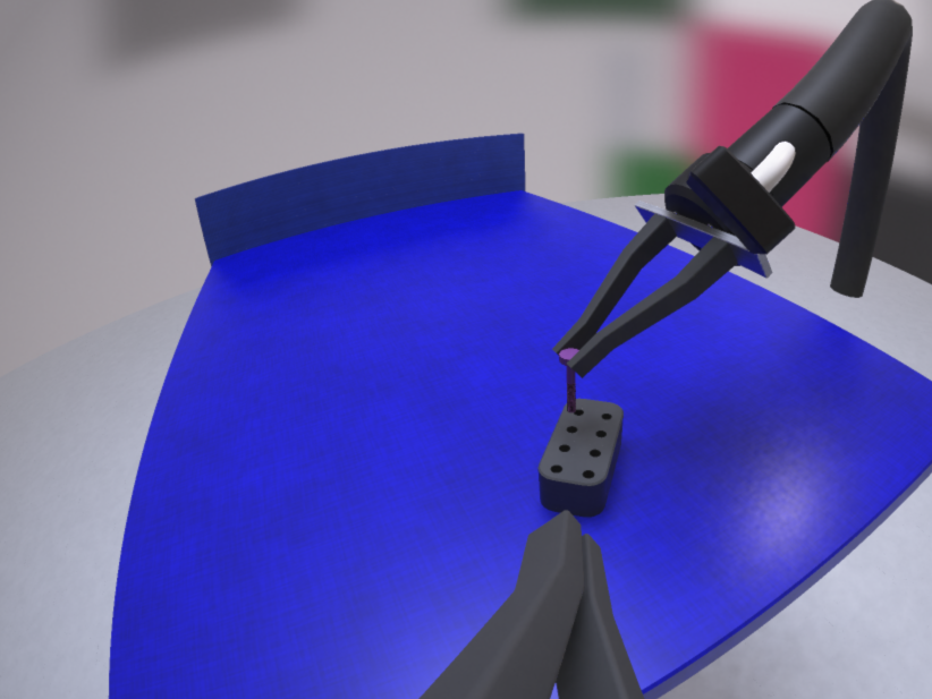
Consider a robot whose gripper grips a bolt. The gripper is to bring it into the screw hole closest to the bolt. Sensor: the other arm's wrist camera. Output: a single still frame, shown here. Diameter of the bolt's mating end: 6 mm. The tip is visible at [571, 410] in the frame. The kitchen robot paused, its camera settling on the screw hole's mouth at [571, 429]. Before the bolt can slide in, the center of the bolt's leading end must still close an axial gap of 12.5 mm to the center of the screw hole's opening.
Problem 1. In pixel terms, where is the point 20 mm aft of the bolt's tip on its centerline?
[571, 385]

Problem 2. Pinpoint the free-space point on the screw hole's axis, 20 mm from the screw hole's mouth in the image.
[572, 405]

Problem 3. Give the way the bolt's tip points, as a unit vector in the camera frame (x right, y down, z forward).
[0.01, 0.79, 0.61]

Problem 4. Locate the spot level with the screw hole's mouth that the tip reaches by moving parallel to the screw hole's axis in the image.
[571, 425]

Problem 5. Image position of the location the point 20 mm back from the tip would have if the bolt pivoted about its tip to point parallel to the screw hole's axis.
[571, 385]

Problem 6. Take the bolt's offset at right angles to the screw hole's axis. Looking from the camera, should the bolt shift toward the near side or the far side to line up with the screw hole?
Near side
